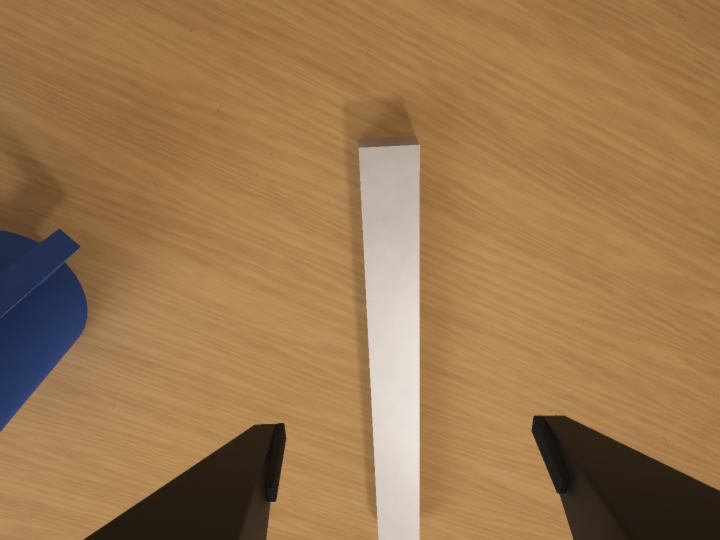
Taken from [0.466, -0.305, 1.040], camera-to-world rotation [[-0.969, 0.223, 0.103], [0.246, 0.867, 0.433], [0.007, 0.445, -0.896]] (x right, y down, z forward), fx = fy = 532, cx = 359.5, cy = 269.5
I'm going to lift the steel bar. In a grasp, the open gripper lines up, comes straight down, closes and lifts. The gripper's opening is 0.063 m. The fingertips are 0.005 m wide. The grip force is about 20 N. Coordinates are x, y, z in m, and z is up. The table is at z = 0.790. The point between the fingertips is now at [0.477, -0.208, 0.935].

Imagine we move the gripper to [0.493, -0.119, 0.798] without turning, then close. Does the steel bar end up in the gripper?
Yes.
